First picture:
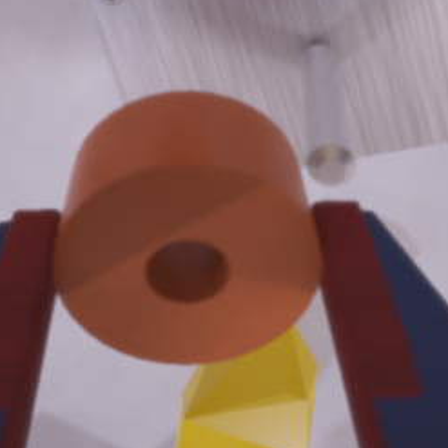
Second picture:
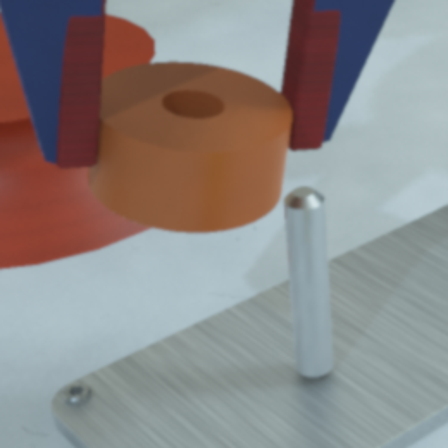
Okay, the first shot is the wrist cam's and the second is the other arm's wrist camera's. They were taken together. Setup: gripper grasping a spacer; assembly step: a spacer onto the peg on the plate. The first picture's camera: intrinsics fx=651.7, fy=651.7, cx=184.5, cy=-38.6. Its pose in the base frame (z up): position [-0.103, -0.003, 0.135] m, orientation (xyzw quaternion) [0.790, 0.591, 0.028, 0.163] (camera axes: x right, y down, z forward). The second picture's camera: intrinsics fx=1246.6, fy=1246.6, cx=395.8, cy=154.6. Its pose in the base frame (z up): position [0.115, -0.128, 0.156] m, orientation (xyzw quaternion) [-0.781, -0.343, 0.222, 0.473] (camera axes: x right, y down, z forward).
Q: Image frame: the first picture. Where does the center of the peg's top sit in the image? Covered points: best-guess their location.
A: (331, 172)
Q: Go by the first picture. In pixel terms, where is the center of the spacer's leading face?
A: (185, 186)
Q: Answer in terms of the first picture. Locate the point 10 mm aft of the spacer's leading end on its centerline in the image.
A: (186, 240)
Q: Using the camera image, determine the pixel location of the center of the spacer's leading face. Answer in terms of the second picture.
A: (185, 182)
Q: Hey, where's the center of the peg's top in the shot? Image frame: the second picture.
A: (303, 191)
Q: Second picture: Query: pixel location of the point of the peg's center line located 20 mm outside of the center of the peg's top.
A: (297, 89)
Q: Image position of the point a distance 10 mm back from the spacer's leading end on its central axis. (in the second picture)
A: (190, 130)
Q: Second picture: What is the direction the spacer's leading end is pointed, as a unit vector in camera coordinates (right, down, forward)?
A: [-0.16, 0.87, 0.46]
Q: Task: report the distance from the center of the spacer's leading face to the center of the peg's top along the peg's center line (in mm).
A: 7
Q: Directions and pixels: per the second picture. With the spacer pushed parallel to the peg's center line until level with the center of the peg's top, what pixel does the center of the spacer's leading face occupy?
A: (189, 217)
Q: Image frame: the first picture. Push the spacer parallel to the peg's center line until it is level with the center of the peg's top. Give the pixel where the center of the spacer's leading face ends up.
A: (192, 158)
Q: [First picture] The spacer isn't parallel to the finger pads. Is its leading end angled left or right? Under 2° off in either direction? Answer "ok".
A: ok
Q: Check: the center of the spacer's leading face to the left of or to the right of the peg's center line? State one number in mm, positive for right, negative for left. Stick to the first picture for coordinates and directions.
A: -21
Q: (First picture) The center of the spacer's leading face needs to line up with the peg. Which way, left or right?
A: Right
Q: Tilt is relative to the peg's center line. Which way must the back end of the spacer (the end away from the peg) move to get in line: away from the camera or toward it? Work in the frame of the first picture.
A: Toward it
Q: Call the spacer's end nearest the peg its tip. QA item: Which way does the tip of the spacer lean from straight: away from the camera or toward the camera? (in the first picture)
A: The tip leans 5° toward the camera.
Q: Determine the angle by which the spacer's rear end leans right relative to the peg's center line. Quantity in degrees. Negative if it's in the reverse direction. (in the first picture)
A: 9
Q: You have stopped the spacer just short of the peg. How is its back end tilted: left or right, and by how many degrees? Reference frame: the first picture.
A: Right, 9°
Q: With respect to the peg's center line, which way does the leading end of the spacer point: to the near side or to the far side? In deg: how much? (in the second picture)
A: 3° to the far side
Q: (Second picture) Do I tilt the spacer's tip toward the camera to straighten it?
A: Yes.
